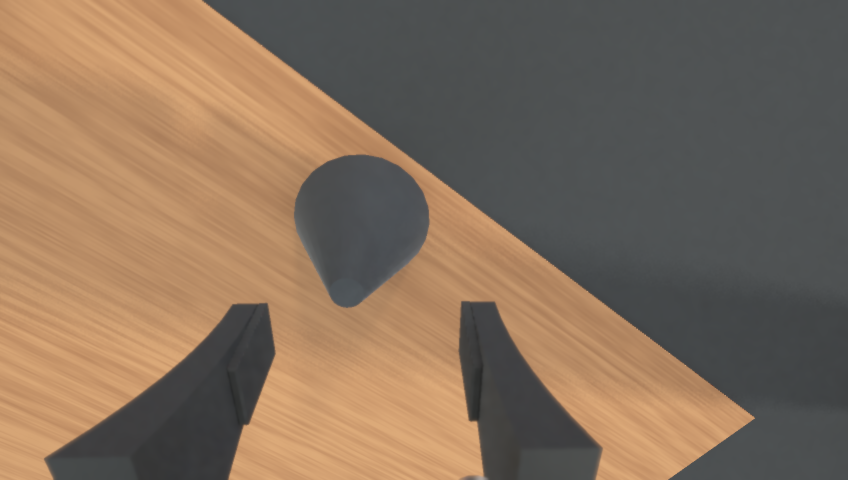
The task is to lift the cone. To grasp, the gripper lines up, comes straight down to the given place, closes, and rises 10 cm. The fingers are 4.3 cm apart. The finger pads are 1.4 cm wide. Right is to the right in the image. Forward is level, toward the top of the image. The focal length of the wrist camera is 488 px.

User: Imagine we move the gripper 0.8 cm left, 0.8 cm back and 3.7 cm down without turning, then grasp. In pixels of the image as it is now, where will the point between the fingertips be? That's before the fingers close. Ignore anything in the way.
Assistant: (349, 276)

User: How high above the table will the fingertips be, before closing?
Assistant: 4.6 cm

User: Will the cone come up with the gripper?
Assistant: Yes

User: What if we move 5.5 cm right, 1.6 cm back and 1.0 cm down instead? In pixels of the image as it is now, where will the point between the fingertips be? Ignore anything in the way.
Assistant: (580, 349)

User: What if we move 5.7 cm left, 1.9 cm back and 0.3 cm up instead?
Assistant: (130, 406)

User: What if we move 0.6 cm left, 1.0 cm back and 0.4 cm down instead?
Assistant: (346, 351)

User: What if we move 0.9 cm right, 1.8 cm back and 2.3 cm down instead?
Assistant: (408, 330)

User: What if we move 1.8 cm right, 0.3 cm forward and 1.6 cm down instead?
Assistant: (442, 279)
